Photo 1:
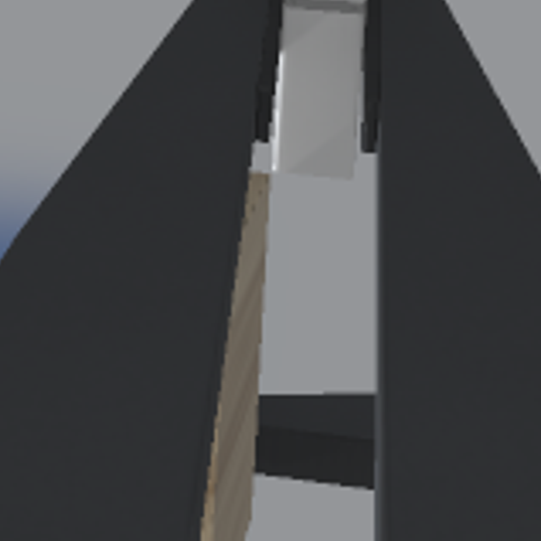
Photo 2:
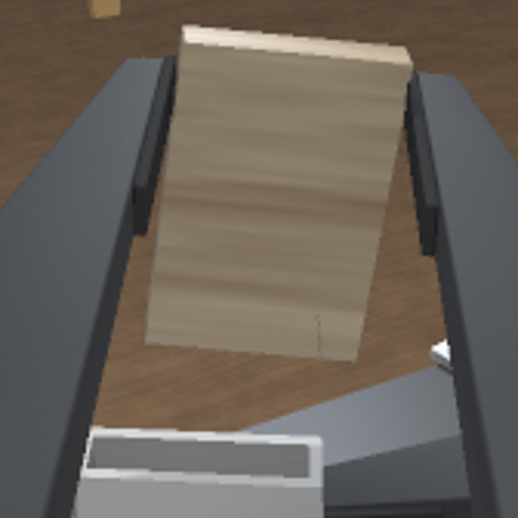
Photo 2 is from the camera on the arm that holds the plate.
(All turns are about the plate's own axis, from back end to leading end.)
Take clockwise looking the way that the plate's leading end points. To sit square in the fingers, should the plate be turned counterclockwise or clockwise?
Clockwise
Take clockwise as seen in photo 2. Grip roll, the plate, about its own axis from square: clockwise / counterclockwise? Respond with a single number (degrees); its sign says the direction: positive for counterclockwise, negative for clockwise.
6
